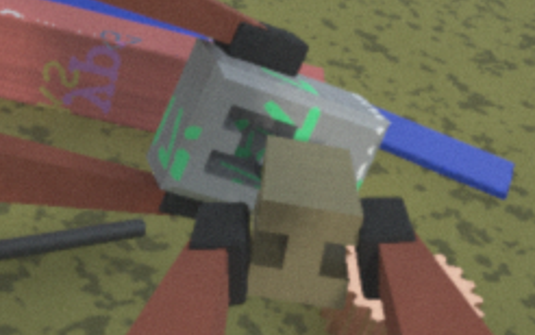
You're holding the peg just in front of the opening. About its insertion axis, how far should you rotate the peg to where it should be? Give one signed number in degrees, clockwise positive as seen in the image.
+13°
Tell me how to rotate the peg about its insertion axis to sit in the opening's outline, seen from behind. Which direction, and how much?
Clockwise, 13 degrees
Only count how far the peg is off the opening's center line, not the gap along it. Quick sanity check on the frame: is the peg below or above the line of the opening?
Above
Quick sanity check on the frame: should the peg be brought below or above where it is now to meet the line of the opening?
Below
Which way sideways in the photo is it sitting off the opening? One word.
right
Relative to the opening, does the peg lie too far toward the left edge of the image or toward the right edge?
It lies too far toward the right edge.
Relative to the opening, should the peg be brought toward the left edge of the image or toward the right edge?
It should be brought toward the left edge.
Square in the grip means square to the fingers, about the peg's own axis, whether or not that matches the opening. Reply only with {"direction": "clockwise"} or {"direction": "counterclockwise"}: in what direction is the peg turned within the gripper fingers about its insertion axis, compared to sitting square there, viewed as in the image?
{"direction": "clockwise"}
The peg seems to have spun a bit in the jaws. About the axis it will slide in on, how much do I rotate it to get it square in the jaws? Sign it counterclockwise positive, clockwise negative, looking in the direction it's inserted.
12°
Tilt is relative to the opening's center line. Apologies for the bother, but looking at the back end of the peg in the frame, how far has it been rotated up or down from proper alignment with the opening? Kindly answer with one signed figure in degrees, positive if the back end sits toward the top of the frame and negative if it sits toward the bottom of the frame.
+7°
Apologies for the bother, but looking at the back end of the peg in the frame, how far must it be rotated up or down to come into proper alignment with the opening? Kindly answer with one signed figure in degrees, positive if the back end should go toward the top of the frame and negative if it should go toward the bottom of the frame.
-7°
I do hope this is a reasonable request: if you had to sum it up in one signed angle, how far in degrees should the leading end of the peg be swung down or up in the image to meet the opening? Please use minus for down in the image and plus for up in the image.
+7°
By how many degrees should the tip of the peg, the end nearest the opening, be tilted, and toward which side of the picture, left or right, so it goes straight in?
17° to the left
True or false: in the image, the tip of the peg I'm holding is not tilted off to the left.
True
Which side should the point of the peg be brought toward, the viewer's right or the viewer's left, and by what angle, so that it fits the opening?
The viewer's left, 17°
